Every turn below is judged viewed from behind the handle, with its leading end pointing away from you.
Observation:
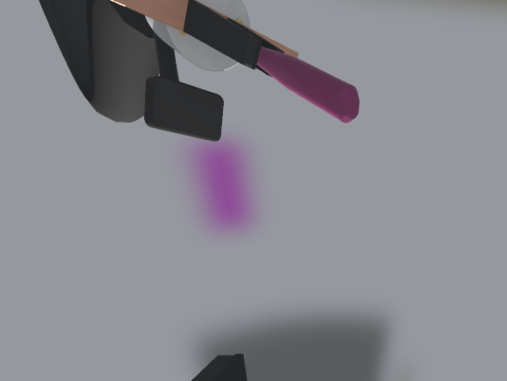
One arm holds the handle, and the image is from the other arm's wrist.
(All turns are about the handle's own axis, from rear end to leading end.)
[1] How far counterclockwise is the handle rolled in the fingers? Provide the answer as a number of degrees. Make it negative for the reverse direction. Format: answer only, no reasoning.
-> -21
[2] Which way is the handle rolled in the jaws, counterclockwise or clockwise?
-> clockwise
